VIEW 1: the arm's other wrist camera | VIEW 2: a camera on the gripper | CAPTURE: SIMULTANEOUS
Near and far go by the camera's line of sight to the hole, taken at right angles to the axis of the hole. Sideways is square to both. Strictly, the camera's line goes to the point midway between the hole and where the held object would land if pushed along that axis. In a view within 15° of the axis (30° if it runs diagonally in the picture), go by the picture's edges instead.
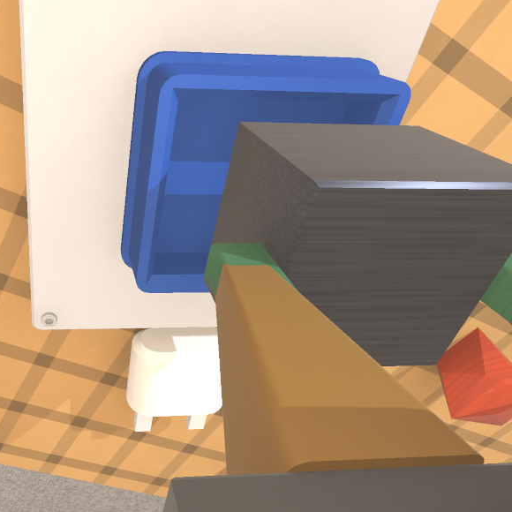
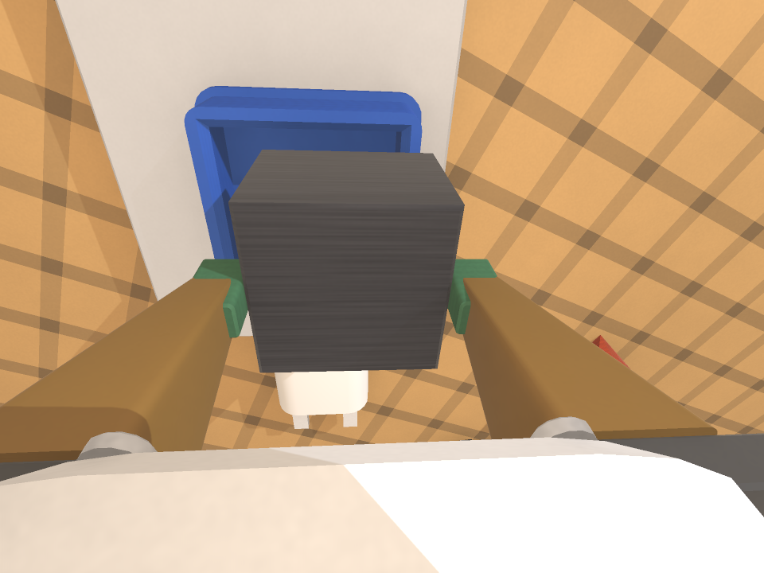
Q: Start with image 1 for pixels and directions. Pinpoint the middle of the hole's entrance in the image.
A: [258, 200]
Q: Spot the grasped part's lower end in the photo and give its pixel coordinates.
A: [299, 208]
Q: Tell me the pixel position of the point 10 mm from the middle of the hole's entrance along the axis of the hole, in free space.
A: [276, 220]
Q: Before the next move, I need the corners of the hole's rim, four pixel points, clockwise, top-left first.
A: [181, 98], [387, 104], [318, 277], [154, 278]
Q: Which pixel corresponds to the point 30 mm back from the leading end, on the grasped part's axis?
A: [377, 281]
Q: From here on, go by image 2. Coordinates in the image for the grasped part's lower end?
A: [349, 227]
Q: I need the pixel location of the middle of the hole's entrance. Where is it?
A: [311, 220]
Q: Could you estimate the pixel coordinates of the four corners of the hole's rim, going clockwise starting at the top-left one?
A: [206, 128], [402, 133], [392, 290], [238, 291]
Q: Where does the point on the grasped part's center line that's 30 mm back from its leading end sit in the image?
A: [349, 293]
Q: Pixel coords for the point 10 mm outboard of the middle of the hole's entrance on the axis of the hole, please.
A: [308, 238]
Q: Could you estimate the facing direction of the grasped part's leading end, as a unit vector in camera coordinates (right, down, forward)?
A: [-0.07, -0.56, 0.83]
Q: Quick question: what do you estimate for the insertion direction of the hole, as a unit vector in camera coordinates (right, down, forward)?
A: [-0.07, -0.56, 0.83]
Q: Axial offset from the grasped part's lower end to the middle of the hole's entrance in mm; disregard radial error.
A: 1.3 mm
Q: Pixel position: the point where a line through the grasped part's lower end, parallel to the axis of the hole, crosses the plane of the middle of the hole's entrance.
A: [349, 225]
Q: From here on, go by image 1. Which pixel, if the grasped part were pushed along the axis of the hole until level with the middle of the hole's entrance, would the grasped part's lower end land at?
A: [297, 205]
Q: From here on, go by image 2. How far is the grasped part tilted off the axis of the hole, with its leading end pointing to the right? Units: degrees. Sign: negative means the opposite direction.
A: 0
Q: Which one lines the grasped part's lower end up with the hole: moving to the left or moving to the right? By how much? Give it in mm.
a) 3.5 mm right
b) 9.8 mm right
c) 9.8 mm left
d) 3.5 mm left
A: c
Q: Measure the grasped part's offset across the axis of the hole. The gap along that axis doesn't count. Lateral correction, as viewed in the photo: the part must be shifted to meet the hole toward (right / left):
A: Left
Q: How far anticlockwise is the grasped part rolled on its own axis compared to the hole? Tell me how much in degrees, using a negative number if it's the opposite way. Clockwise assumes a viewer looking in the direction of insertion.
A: 0
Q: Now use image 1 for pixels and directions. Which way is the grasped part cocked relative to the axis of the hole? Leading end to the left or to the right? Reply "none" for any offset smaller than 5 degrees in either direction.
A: none
